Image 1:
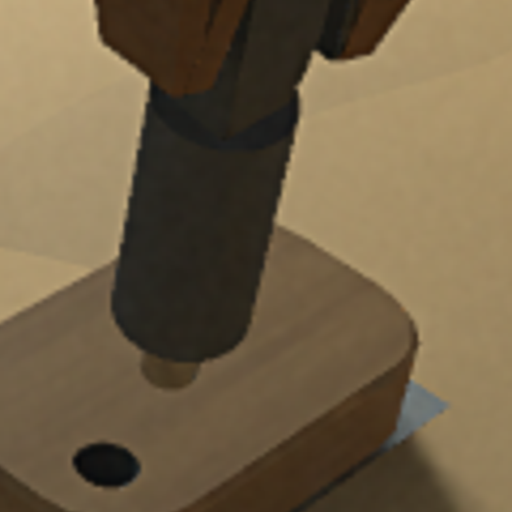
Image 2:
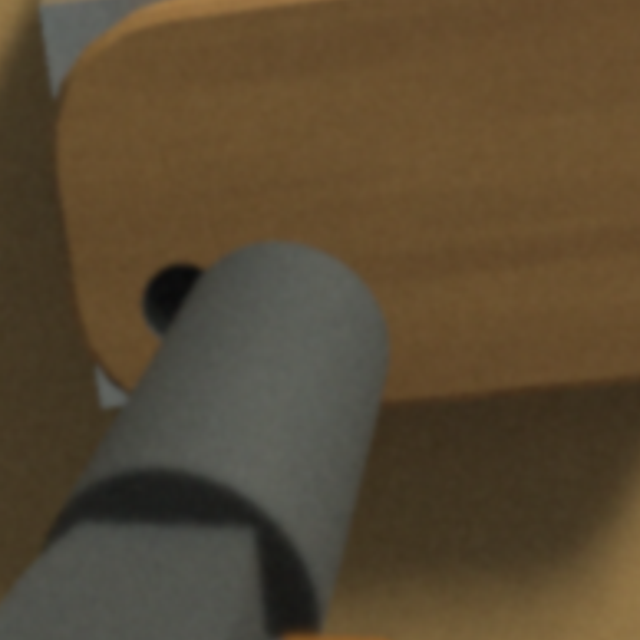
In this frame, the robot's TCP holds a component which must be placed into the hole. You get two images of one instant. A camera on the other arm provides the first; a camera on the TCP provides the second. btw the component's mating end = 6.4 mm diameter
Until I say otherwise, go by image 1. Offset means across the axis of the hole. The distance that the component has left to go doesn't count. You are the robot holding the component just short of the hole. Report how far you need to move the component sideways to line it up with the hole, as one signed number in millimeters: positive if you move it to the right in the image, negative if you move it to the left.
-4.4 mm

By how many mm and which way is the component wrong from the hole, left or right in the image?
4.4 mm right

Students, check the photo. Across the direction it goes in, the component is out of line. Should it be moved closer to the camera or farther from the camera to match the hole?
Closer

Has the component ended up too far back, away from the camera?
Yes

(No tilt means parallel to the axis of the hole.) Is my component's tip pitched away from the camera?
Yes.
